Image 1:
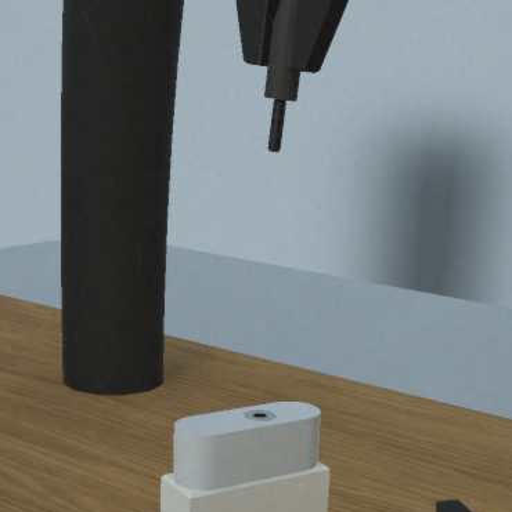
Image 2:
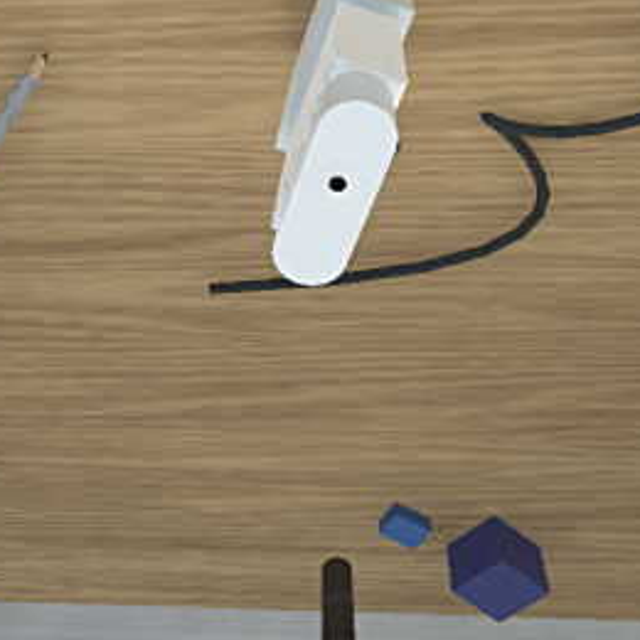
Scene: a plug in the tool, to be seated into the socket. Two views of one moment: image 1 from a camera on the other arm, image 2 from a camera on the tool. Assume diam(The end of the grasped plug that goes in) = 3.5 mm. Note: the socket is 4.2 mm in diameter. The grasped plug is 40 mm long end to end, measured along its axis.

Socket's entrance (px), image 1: (259, 415)
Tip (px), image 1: (273, 151)
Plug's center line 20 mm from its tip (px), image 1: (283, 76)
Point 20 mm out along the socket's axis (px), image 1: (262, 352)
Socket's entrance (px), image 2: (337, 184)
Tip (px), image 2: (336, 564)
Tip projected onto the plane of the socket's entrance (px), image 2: (349, 192)
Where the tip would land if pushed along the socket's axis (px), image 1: (262, 419)
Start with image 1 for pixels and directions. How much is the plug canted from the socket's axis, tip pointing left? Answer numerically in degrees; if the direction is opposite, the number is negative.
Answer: +5
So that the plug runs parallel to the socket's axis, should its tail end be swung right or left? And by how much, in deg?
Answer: 5° left
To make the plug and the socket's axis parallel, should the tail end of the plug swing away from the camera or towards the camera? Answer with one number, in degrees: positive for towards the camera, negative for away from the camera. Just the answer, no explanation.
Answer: +1
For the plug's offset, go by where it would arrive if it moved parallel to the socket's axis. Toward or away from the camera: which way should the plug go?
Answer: Away from the camera
